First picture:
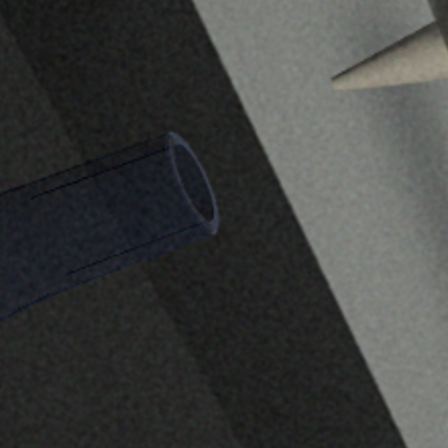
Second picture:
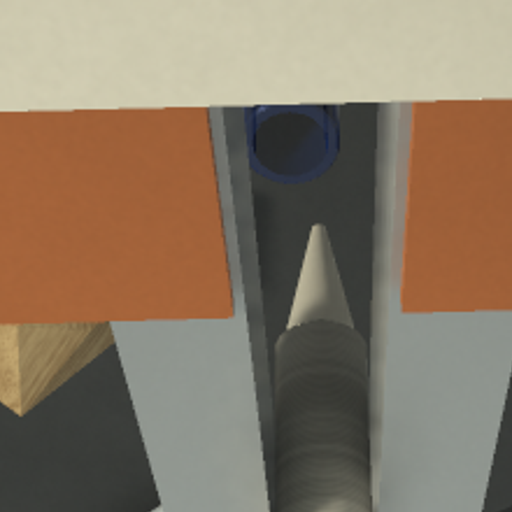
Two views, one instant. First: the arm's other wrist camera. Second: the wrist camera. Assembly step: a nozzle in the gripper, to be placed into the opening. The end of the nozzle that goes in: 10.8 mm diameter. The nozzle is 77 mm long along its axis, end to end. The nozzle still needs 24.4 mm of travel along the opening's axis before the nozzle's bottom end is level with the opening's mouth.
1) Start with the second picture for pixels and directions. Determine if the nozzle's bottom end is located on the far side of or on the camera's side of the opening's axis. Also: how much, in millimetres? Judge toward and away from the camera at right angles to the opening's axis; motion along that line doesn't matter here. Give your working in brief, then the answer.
The second picture: leading end at x=318, y=229, opening at x=290, y=145
The first picture: leading end at x=332, y=85, opening at x=194, y=182
Let g be the gap along the axis, d the offset away from the second picture's camera, and s the offset to the right in the second picture
s ≈ 4.1 mm
In the second picture it looks 11.6 mm out along the axis: 0.65 g + 0.76 d - 0.01 s = 11.6
In the first picture it looks 22.9 mm out along the axis: 0.97 g + 0.22 d + 0.13 s = 22.9
Solving: g = 24.3 mm, d = -5.5 mm
Final answer: Camera's side, 5.5 mm

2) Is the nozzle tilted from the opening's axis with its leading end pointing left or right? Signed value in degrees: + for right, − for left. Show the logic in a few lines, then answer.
Leading end at x=318, y=229
30 mm back along its center line: x=321, y=397
If it were straight, that would be at x=324, y=389
The difference has a component of 2.8 px left
At about 7.02 px/mm, that's 2.8 / 7.02 = 0.4 mm
Its rear end leans asin(0.4 / 30) = 1° that way, so its leading end points right
Final answer: 1

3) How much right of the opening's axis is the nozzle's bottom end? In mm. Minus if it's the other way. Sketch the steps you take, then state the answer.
Leading end at x=318, y=229, opening at x=290, y=145
Gap along the axis ≈ 24.4 mm
Pushed straight in, it lands at x=314, y=114
Its miss has a component of 25.3 px right
Scale that way ≈ 6.12 px/mm
Offset = 25.3 / 6.12 = 4.1 mm
Final answer: 4.1

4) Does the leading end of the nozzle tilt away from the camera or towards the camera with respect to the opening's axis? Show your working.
Leading end at x=318, y=229
30 mm back along its center line: x=321, y=397
If it were straight, that would be at x=324, y=389
The difference has a component of 8.3 px away from the camera
At about 4.47 px/mm, that's 8.3 / 4.47 = 1.9 mm
Its rear end leans asin(1.9 / 30) = 4° that way, so its leading end points towards the camera
Final answer: Towards
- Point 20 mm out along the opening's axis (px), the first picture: x=323, y=134
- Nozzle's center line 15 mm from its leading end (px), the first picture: x=429, y=54
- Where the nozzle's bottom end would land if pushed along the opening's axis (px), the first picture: x=171, y=143

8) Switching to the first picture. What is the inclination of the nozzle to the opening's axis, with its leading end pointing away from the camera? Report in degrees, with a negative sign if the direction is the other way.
-3

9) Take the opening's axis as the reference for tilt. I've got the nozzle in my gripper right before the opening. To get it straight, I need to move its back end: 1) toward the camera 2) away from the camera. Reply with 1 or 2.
1
